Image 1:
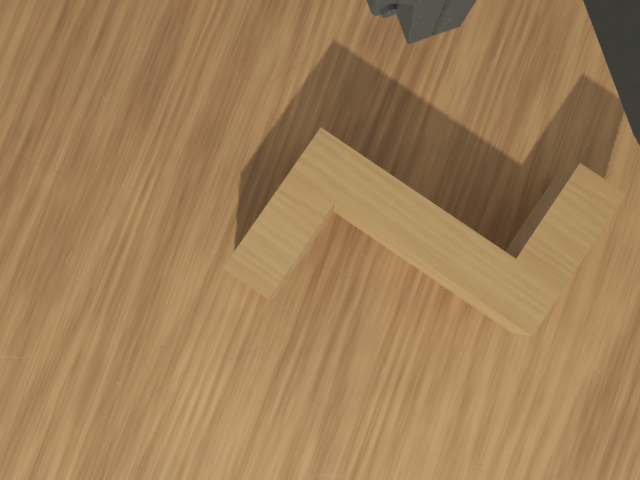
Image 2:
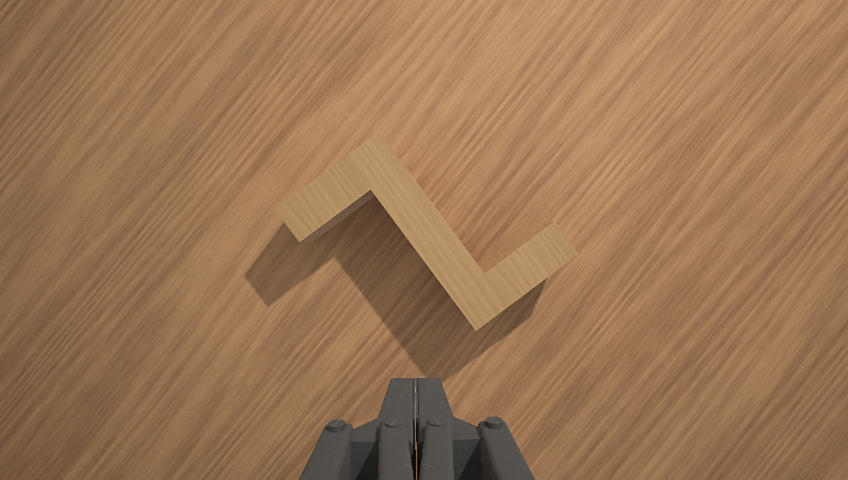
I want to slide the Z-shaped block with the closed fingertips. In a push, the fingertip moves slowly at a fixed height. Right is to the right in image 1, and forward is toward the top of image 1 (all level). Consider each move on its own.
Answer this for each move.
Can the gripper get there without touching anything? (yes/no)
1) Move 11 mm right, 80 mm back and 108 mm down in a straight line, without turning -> no
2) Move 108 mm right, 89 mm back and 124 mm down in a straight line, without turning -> no
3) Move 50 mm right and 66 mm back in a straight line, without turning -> yes
